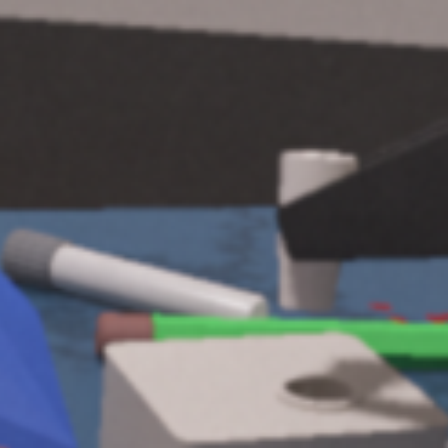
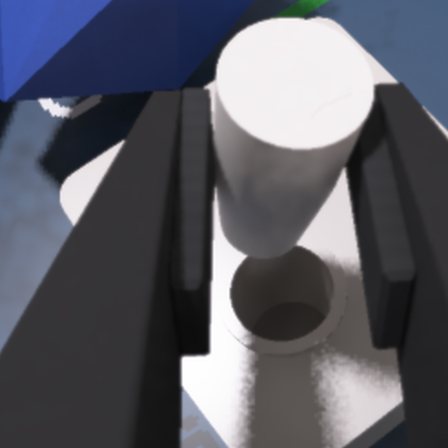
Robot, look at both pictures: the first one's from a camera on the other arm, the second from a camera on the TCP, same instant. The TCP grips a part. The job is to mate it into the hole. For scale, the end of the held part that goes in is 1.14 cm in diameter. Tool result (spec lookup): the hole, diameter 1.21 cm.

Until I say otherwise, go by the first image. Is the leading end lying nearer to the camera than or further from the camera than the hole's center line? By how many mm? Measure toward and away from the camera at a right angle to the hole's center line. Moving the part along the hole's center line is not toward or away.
Nearer, 0.4 mm
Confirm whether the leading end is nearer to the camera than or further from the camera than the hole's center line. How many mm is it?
Nearer, 0.4 mm
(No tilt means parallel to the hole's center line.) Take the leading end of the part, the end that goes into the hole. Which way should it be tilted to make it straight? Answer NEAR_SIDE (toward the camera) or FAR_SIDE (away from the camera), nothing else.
FAR_SIDE
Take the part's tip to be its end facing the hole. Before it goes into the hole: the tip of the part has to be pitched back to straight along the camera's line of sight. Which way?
Away from the lens
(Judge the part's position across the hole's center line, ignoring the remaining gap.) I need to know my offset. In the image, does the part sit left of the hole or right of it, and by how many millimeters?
Left of it, 3.4 mm
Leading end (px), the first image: [306, 307]
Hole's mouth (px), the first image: [318, 389]
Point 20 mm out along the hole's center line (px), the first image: [330, 275]
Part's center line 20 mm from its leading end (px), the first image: [317, 185]
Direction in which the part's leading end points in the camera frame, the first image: [-0.08, 0.98, 0.17]
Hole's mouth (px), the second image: [281, 291]
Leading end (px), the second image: [262, 219]
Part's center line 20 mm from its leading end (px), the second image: [287, 113]
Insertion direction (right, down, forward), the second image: [0.11, 0.59, 0.80]
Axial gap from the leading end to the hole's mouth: 14.3 mm
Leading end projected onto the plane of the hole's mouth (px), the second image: [272, 265]
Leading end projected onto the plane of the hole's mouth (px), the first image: [298, 388]
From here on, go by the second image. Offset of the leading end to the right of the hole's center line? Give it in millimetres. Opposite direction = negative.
-0.5
